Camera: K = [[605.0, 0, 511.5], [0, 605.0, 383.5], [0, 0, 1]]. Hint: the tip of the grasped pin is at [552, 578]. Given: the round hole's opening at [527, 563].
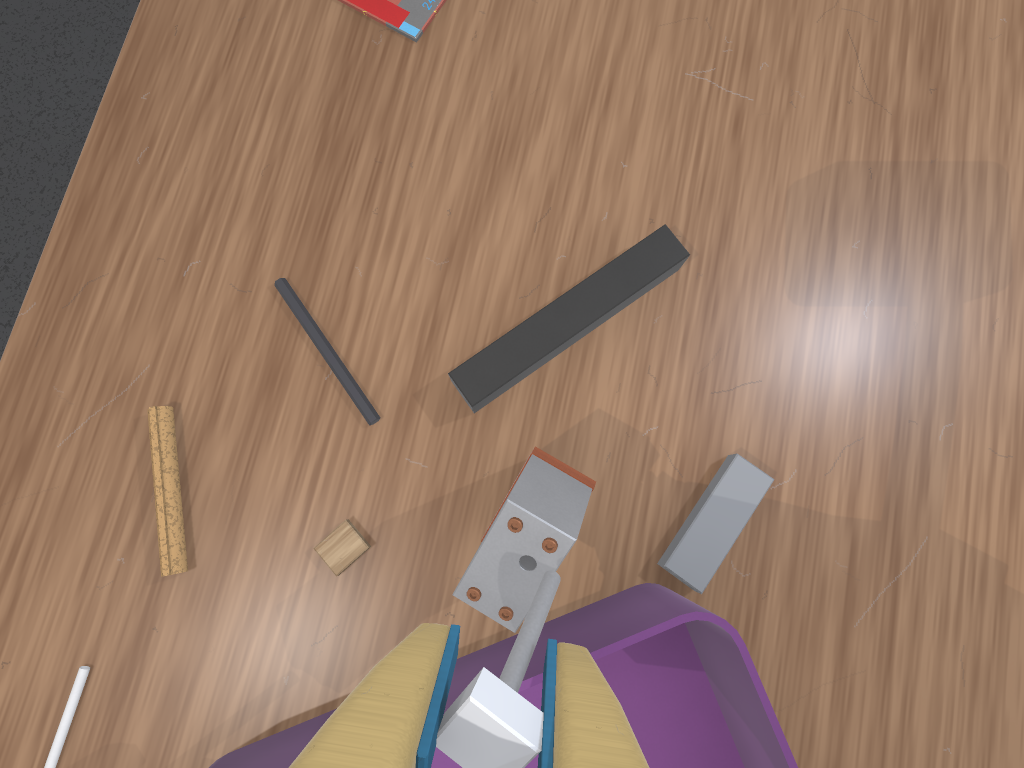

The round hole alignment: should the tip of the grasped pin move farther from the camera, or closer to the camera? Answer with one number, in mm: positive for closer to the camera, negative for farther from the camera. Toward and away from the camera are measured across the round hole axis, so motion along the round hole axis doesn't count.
-6

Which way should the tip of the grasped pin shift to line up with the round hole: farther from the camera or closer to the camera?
Farther

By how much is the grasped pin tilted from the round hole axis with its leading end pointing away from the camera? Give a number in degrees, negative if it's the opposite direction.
+1.2

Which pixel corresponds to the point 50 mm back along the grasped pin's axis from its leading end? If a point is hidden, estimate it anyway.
[490, 730]

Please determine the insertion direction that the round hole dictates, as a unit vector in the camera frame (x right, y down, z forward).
[0.26, -0.32, 0.91]

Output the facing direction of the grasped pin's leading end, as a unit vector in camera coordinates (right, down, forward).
[0.29, -0.28, 0.91]

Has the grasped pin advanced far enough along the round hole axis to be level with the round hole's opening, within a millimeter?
No

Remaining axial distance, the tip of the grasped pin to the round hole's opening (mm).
10 mm

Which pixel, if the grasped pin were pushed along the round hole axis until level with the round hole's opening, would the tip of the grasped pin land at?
[559, 557]

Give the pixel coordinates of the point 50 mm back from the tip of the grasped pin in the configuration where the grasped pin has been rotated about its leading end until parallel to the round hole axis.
[498, 738]

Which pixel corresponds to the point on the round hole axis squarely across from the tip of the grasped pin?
[519, 584]
